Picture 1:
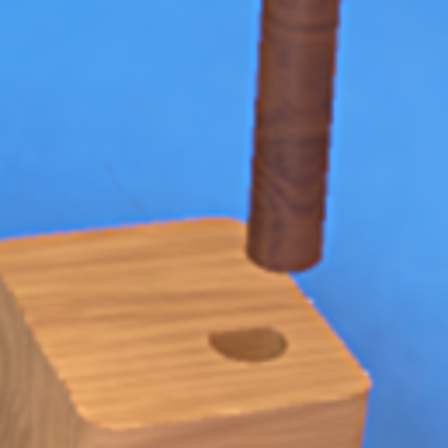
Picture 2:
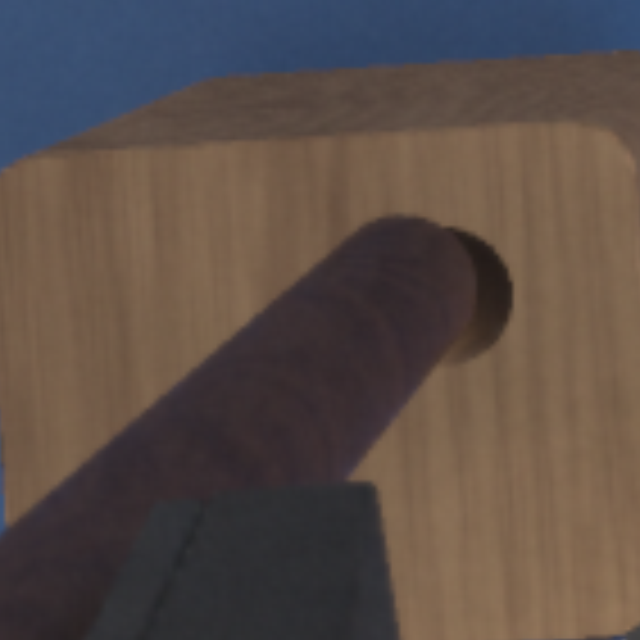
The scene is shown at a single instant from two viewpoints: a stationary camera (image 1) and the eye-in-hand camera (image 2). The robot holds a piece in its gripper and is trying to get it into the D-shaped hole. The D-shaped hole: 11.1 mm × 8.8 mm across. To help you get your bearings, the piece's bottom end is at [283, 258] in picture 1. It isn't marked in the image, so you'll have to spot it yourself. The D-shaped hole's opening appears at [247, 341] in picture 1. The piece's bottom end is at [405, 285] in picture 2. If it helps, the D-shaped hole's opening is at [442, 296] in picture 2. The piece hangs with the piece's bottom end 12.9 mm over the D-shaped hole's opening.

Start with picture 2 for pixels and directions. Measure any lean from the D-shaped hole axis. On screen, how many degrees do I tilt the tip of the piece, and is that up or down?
2°, down
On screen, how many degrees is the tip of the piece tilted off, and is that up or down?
2°, up
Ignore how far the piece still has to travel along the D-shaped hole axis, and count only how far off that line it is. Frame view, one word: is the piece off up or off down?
up
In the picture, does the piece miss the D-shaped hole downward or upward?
It misses upward in the picture.
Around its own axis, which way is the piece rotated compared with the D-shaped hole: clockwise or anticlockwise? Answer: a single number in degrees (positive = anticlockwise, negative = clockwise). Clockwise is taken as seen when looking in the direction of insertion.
0
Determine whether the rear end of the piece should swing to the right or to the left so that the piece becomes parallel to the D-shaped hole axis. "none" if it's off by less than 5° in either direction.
none
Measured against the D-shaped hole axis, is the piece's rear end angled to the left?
Yes
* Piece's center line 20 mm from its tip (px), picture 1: [292, 126]
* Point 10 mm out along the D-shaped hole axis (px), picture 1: [254, 279]
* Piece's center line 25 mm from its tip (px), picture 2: [297, 397]
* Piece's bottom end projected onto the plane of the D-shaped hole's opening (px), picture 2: [440, 246]
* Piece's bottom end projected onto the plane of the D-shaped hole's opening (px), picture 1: [274, 338]
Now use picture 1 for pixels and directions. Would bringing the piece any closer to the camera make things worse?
No
